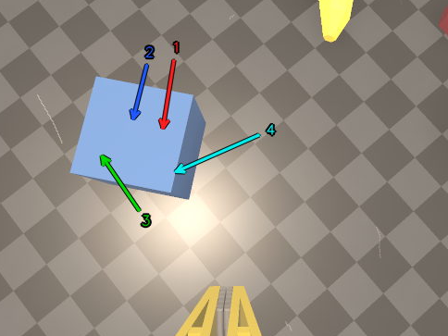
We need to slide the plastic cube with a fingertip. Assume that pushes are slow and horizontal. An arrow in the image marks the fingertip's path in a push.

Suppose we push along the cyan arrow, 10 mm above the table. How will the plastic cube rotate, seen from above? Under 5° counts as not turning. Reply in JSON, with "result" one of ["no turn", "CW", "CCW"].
{"result": "CW"}
